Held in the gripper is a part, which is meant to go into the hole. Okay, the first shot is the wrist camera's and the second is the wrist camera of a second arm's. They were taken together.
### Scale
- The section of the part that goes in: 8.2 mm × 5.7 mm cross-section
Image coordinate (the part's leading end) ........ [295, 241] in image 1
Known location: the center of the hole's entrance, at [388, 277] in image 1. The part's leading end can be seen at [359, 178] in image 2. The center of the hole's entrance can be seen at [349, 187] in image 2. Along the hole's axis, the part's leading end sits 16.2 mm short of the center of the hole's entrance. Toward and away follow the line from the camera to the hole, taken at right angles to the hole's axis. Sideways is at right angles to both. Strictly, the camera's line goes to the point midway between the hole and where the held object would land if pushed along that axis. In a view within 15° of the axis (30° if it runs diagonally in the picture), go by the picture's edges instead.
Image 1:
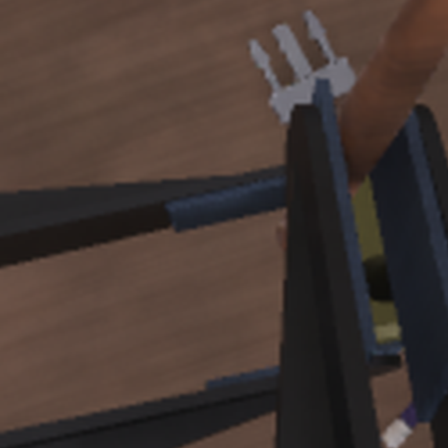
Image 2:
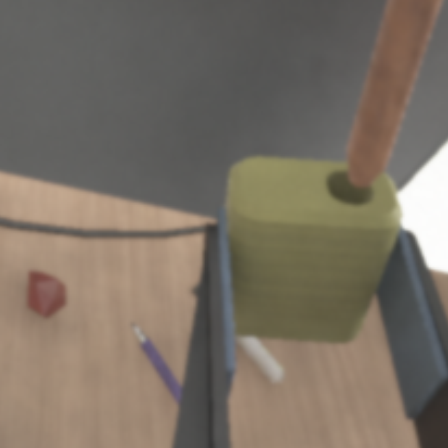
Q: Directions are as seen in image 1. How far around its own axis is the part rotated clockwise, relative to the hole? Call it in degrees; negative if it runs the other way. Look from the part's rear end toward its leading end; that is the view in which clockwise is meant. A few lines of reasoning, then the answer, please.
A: Across its leading end, its midline runs from [281, 243] to [309, 239]
Matched to the hole, that would run from [281, 243] to [309, 239]
So it's rolled about 0°
=> 0
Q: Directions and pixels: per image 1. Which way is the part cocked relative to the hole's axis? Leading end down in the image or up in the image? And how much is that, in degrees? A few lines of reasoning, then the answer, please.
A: Leading end at [295, 241]
50 mm back along its center line: [357, 139]
If it were straight, that would be at [357, 137]
The difference has a component of 1.3 px down in the image
At about 7.18 px/mm, that's 1.3 / 7.18 = 0.2 mm
Its rear end leans asin(0.2 / 50) = 0° that way
=> 0°
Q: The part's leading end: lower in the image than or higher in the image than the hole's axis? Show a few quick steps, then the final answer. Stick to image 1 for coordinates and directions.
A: Leading end at [295, 241], hole at [388, 277]
Gap along the axis ≈ 16.2 mm
Pushed straight in, it lands at [281, 265]
Its miss has a component of 13.3 px up in the image
Scale that way ≈ 5.2 px/mm
Offset = 13.3 / 5.2 = 2.6 mm
=> Higher
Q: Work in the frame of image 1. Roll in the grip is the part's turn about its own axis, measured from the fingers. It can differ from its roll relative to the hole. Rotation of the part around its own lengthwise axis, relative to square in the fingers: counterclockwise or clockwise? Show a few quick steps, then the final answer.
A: Across its leading end, its midline runs from [281, 243] to [309, 239]
Square in the fingers, that would run from [281, 241] to [309, 241]
So it's rolled about 8° counterclockwise
=> Counterclockwise
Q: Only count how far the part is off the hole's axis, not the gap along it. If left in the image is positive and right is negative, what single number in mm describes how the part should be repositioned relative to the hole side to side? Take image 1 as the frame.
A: -20.1 mm
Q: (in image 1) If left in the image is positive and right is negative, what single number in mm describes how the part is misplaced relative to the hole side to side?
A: +20.1 mm
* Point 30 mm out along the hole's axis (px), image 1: [434, 233]
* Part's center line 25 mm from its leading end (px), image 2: [404, 31]
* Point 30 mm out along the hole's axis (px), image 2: [389, 48]
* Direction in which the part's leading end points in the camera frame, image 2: [-0.03, 0.75, 0.66]
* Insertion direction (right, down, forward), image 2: [-0.03, 0.75, 0.66]
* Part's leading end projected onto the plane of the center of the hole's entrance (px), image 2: [338, 250]
